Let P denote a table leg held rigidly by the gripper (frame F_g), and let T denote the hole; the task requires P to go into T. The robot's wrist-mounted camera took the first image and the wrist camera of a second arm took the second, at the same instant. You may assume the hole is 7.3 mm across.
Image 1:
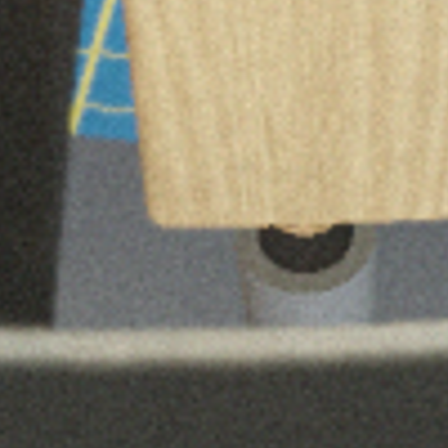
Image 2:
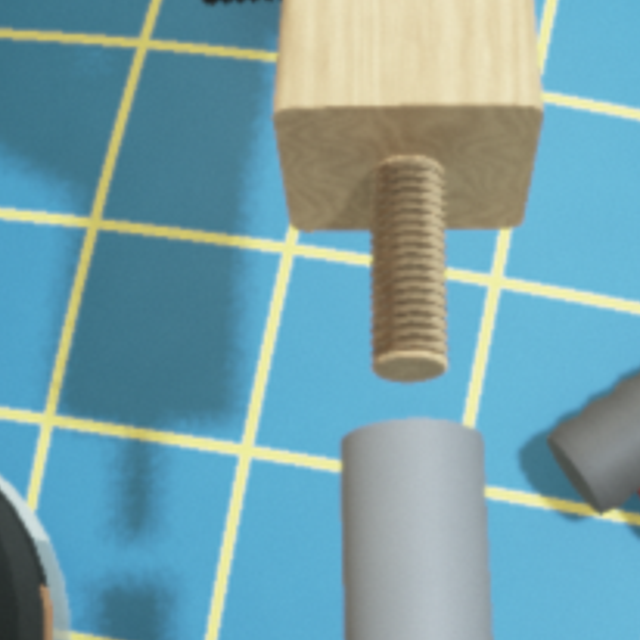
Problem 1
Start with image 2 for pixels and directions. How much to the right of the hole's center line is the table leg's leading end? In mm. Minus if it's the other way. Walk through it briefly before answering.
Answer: Tip at (409, 370), hole at (411, 442)
Gap along the axis ≈ 5.7 mm
Pushed straight in, it lands at (411, 441)
Its miss has a component of 0.3 px to the right
Scale that way ≈ 13.6 px/mm
Offset = 0.3 / 13.6 = 0.0 mm
Answer: 0.0
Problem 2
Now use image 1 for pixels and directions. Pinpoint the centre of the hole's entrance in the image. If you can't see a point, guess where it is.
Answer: (305, 230)
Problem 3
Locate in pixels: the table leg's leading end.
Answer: (303, 200)
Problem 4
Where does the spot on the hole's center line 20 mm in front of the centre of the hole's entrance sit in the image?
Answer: (299, 104)
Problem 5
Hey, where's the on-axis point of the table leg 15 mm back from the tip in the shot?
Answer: (301, 102)
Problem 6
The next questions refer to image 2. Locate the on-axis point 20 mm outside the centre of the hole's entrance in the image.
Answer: (405, 204)
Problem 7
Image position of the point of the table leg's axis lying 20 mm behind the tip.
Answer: (407, 142)
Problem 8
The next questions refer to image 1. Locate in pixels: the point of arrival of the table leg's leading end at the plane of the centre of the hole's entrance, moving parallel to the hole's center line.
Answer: (305, 233)
